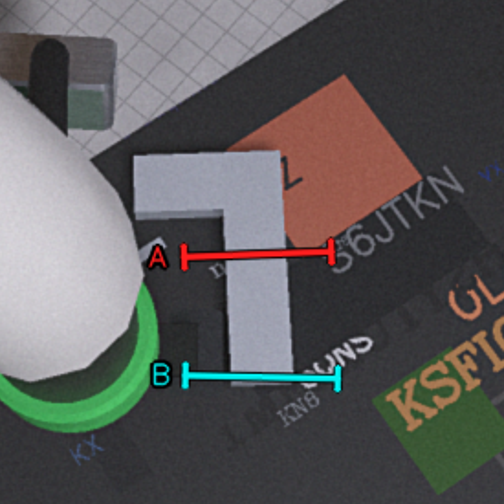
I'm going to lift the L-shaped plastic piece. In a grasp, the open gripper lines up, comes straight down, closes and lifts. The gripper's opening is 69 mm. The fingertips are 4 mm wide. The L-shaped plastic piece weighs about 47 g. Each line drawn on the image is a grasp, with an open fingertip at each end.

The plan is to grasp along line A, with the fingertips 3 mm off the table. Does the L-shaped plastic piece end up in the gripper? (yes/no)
yes
